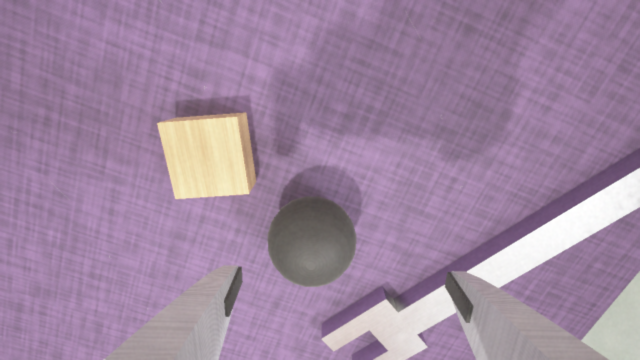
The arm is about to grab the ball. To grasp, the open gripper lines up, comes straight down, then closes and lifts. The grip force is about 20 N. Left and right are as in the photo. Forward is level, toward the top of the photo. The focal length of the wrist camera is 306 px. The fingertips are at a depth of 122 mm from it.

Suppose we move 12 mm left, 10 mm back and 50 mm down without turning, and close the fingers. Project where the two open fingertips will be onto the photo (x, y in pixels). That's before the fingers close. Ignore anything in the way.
[244, 234] and [388, 238]

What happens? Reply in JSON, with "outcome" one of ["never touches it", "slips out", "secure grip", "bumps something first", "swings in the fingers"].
{"outcome": "secure grip"}
